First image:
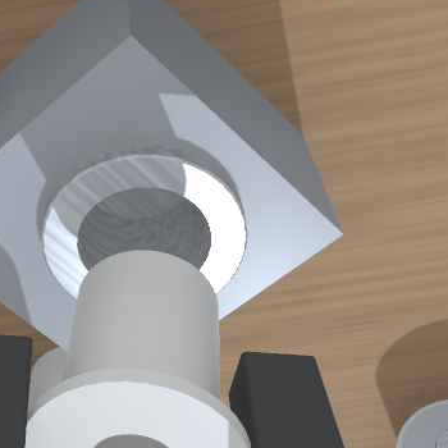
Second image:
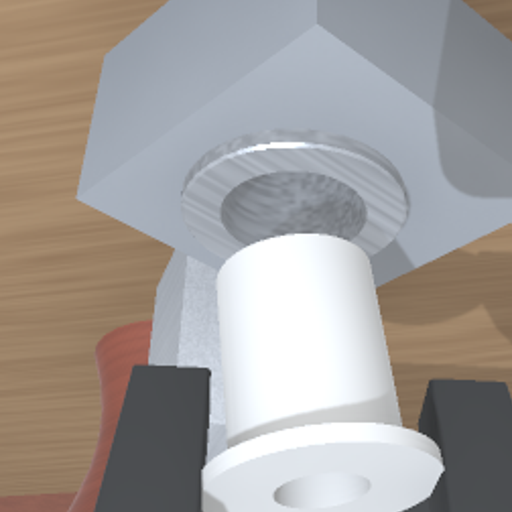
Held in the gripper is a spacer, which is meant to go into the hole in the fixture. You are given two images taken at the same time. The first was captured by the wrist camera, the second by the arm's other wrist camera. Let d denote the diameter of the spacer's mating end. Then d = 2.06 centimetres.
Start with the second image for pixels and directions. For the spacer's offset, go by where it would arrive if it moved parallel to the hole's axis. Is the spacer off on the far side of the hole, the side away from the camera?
No
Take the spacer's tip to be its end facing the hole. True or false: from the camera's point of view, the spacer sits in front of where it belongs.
True
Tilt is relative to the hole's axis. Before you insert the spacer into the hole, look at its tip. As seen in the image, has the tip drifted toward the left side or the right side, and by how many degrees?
The left side, 7 degrees
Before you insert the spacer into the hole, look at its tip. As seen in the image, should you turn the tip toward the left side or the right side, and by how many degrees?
The right side, 7 degrees
